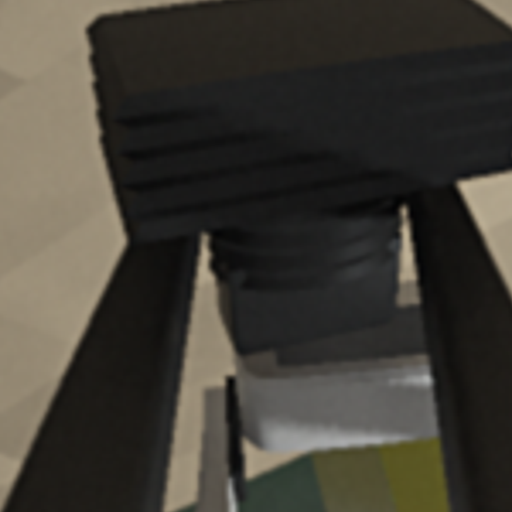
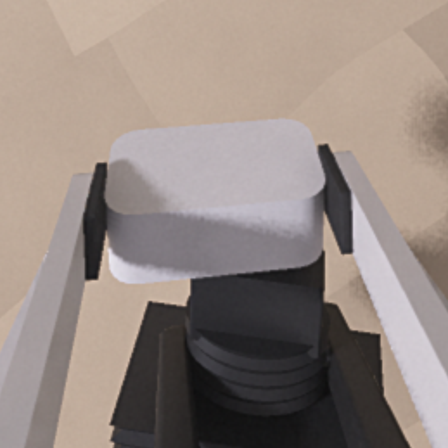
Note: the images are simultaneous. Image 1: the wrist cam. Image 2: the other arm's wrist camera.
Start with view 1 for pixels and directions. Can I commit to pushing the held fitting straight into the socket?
Not yet. Swing the held fitting's tail end 2 degrees left, pivoting on its tip. Roll it 14 degrees clockwise, as seen from its tail end. Shift the held fitting 8 mm right and 2 mm to the far side. Then push it straight in.
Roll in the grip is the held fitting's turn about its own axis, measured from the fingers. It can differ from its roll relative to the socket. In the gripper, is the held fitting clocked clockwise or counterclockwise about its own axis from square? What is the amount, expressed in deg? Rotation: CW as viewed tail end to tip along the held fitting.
19 degrees counterclockwise
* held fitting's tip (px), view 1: [307, 318]
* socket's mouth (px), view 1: [359, 334]
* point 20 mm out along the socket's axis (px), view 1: [359, 233]
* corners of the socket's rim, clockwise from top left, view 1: [270, 316], [436, 301], [451, 352], [275, 368]
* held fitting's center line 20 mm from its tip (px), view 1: [307, 212]
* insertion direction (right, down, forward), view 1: [0.04, 0.83, 0.55]
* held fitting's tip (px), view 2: [259, 258]
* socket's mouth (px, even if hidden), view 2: [217, 238]
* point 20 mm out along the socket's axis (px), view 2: [219, 319]
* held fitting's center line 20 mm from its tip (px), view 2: [256, 338]
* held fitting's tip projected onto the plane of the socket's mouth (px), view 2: [259, 237]
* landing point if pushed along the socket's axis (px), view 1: [308, 341]
